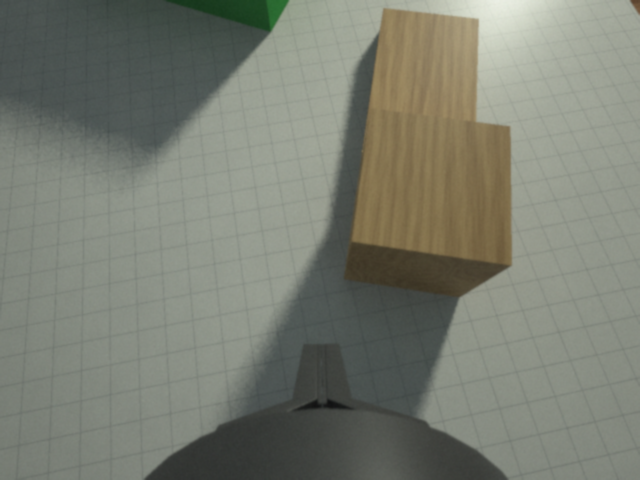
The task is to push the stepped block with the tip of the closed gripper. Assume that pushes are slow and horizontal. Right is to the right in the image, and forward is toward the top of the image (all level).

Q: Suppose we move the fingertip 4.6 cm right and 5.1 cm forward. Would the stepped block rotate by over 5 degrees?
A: Yes.

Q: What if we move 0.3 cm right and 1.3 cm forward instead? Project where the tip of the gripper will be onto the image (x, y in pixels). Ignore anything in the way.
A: (332, 324)
